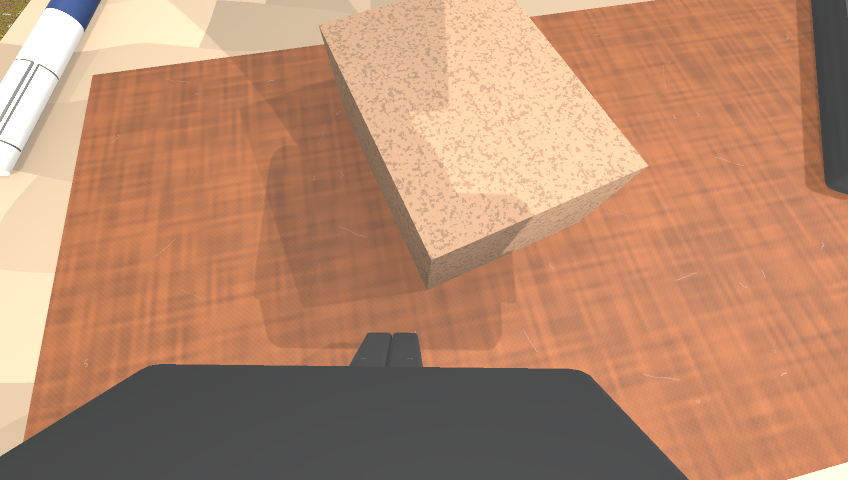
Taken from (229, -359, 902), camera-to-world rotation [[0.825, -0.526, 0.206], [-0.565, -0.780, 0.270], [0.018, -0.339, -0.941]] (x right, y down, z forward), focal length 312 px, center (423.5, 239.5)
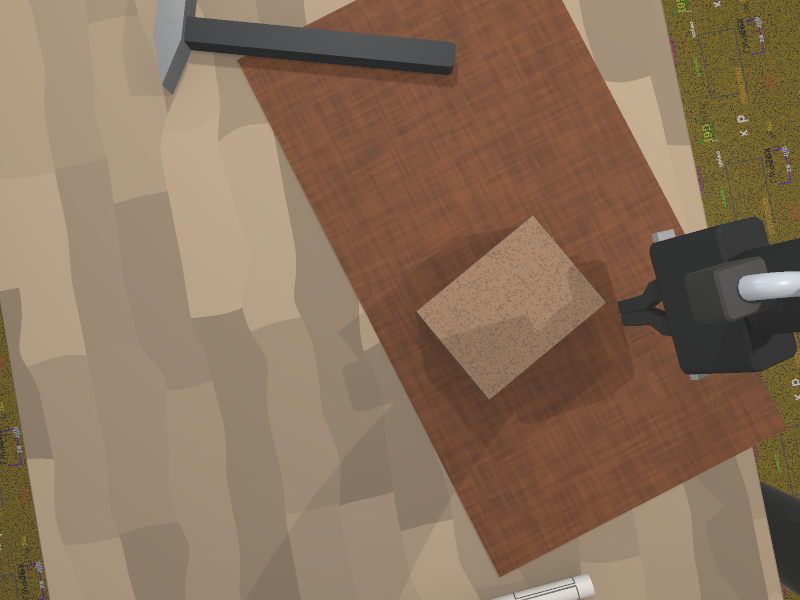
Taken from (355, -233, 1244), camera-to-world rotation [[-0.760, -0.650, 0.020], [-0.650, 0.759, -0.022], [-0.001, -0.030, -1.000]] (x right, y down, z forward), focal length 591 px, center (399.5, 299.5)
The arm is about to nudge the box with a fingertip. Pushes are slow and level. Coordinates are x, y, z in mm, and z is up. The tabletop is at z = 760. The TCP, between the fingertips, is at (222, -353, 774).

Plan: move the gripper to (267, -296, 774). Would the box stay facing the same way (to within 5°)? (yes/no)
yes

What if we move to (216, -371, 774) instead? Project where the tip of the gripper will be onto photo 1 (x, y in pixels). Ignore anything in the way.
(405, 400)

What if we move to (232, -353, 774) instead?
(413, 332)

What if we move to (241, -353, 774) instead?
(433, 319)
